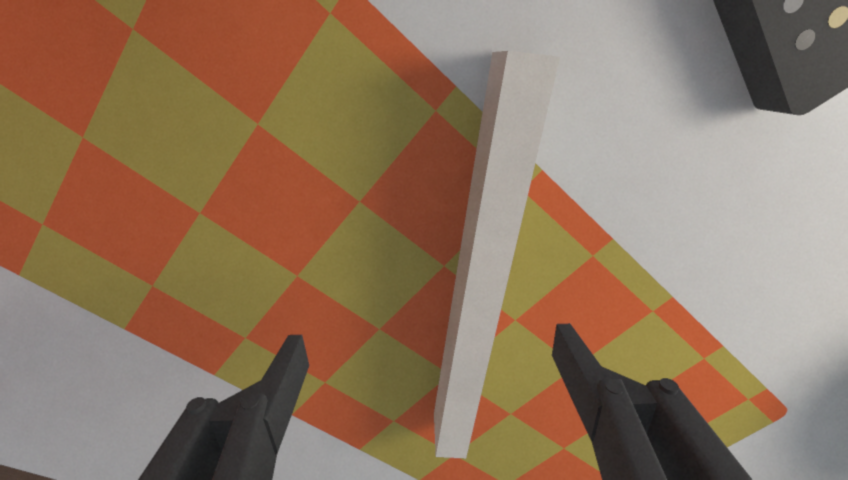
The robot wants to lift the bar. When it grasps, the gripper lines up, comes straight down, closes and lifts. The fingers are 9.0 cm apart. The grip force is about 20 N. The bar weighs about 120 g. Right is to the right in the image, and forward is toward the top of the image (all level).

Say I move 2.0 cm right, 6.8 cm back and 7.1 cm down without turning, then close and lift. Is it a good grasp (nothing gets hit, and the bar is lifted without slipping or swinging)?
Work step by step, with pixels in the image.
Open fingertips: [384, 353] and [530, 348]
Their height above the table: 0.6 cm
Way in: clear.
The fingers overlap it by 2.5 cm from their tips.
Width at the pads: 2.1 cm
Once gripped, the pads press on it about 10° from head-on.
Weight: about 120 g
Center of mass: [476, 293], 5.0 cm horizontally from the middle of where it's gripped
The pads can hold that.
Answer: Yes.

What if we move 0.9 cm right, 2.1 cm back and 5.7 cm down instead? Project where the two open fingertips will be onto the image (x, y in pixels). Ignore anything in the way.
[357, 304] and [528, 297]

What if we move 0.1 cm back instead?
[306, 353] and [553, 343]

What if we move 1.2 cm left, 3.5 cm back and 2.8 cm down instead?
[307, 365] and [497, 357]

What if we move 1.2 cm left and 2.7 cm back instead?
[284, 402] and [512, 393]

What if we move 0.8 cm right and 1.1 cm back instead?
[331, 371] and [570, 361]

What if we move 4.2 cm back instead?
[320, 427] and [538, 418]

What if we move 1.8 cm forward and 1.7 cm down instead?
[311, 282] and [546, 272]

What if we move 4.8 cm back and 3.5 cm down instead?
[338, 375] and [516, 367]
